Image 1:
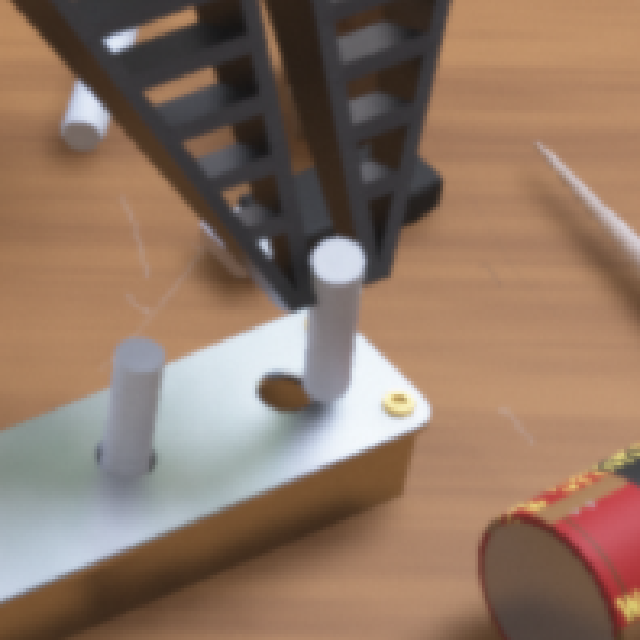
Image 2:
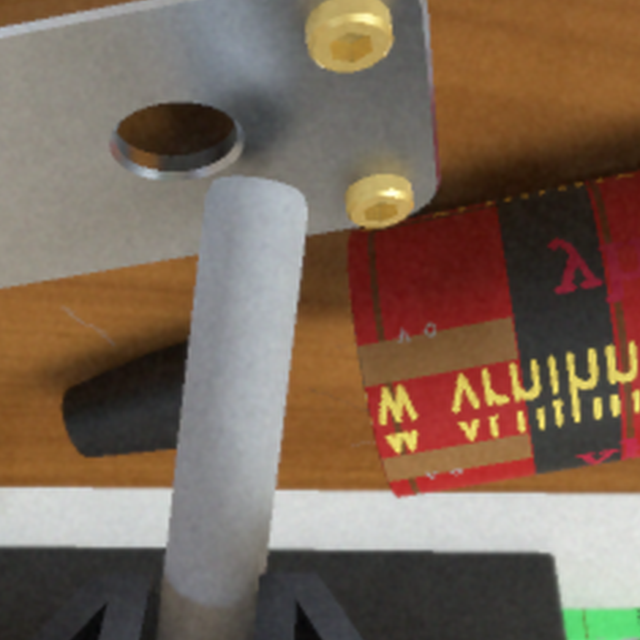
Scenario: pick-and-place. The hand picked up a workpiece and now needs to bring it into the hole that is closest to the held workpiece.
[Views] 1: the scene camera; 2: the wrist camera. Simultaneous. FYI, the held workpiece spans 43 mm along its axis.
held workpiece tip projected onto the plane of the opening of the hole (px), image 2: (254, 159)
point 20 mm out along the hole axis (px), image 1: (300, 306)
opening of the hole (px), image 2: (177, 143)
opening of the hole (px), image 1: (285, 391)

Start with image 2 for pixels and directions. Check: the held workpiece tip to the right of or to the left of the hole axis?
right

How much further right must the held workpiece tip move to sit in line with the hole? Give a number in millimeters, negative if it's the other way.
-5.9
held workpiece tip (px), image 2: (258, 191)
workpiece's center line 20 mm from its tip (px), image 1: (331, 328)

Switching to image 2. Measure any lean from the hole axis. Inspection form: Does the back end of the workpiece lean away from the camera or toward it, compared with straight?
The back end leans 15° away from the camera.

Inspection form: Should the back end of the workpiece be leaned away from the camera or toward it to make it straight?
The back end should be leaned 15° toward the camera.
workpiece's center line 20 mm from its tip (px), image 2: (229, 442)
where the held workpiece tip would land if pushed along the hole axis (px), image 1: (324, 394)
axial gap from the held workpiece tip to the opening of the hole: 2.8 mm

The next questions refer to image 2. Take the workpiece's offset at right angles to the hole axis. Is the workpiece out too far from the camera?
Yes

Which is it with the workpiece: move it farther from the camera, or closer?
Move it closer to the camera, 3.0 mm.
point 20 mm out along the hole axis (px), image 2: (202, 387)

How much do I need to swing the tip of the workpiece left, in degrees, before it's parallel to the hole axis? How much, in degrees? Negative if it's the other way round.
+13

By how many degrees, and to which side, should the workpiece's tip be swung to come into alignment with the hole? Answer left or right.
13 degrees, left
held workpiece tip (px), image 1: (326, 383)
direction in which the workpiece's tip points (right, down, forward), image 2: [0.12, -0.99, -0.08]
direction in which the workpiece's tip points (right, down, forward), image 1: [0.14, 0.46, 0.88]
